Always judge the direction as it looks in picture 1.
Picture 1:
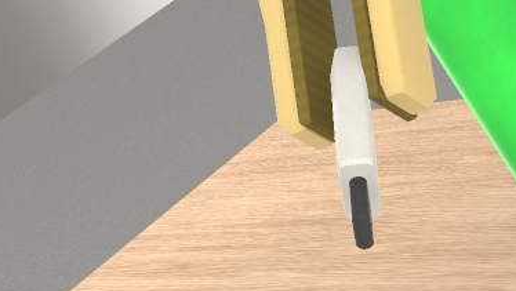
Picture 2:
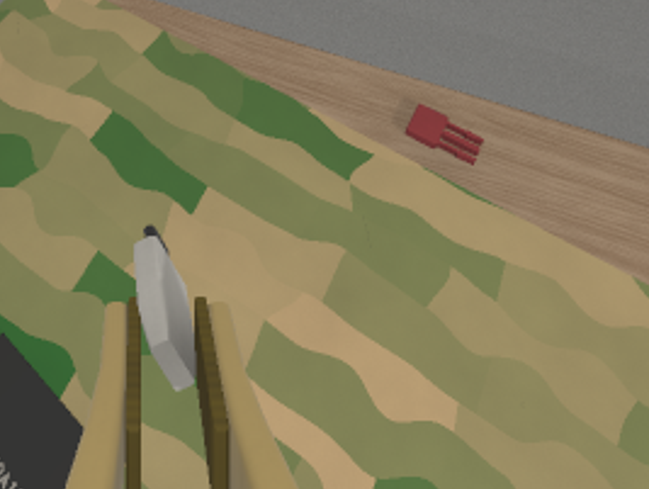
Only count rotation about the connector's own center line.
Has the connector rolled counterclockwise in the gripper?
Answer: No

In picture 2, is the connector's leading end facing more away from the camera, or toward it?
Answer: Away

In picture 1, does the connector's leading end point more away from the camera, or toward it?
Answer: Toward

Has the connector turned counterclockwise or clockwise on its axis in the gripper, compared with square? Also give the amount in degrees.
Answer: Clockwise, 26.9 degrees
